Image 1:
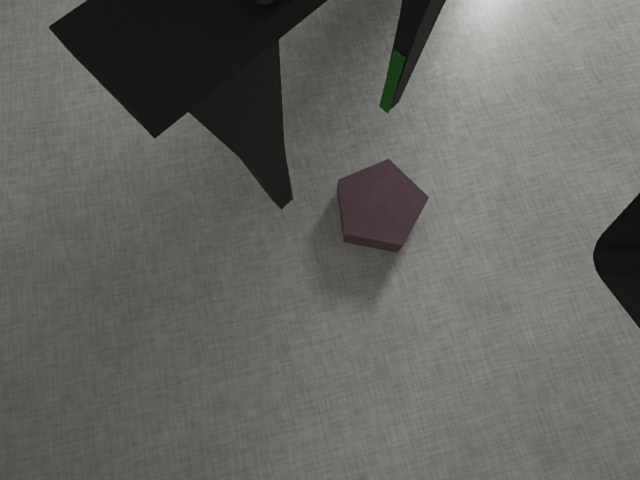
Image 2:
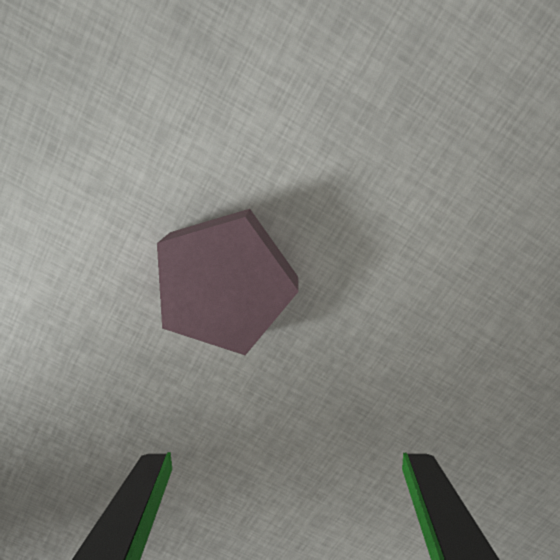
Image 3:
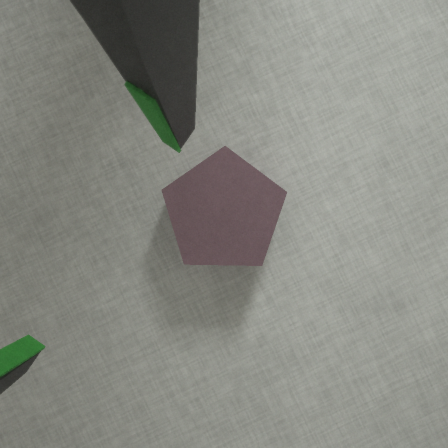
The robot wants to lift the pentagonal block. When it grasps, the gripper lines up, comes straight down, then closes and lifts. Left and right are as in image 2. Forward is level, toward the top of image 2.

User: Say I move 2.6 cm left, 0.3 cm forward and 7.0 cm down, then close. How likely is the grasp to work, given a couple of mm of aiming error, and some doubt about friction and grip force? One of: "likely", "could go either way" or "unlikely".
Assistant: unlikely
